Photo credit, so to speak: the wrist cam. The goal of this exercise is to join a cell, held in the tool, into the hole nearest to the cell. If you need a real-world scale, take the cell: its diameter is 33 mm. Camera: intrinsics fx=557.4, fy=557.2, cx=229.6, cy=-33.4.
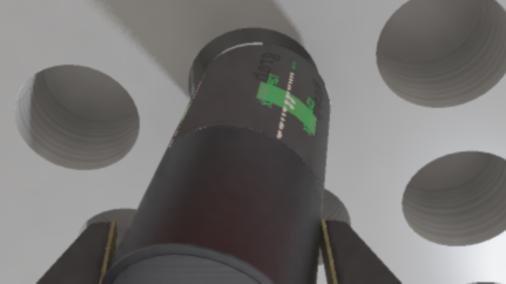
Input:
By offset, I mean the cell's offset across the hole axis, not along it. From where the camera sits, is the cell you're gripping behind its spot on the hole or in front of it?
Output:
Behind
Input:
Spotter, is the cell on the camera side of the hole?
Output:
No
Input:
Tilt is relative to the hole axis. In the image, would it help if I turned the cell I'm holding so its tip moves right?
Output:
No
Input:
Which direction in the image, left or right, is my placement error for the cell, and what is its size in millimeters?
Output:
Right, 2.4 mm
